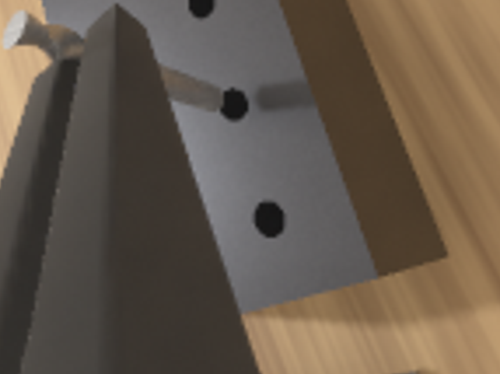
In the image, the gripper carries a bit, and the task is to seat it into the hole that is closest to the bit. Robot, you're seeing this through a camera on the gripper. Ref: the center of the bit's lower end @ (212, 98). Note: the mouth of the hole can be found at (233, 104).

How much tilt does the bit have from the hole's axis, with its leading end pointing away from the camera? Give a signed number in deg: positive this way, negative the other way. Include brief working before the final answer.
If it were straight, the bit would be seen about 26° from end-on
It's seen about 18° from end-on
Its rear end leans 26 - 18 = 8° closer to the camera, so its leading end points farther from the camera
So: 8
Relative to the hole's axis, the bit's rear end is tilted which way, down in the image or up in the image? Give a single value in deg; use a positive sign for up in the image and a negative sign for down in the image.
3
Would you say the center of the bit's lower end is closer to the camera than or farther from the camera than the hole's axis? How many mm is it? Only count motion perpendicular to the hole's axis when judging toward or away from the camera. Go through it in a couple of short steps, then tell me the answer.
Leading end at (212, 98), hole at (233, 104)
Gap along the axis ≈ 7.4 mm
Pushed straight in, it lands at (231, 101)
Its miss has a component of 2.6 px farther from the camera
Scale that way ≈ 5.18 px/mm
Offset = 2.6 / 5.18 = 0.5 mm
So: 0.5 mm farther
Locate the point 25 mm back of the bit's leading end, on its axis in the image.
(162, 81)
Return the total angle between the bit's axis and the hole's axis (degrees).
9
